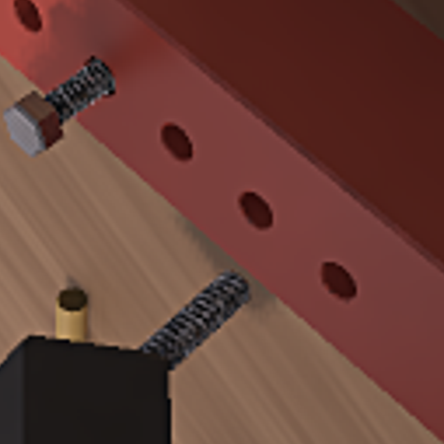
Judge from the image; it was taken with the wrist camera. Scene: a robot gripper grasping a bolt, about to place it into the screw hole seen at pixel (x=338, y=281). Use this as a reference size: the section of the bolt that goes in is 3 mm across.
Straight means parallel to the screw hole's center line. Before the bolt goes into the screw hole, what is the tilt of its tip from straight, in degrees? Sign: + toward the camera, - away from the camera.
-5.0°
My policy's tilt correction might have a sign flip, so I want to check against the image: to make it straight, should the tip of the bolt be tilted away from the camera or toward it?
The tip should be tilted toward the camera.
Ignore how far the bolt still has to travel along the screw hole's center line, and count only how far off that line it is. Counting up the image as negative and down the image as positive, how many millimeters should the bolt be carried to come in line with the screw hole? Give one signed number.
+4.8 mm
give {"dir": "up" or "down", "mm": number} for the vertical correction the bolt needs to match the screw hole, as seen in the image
{"dir": "down", "mm": 4.8}
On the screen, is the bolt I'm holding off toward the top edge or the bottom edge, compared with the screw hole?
top
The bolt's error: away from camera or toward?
Toward the camera.
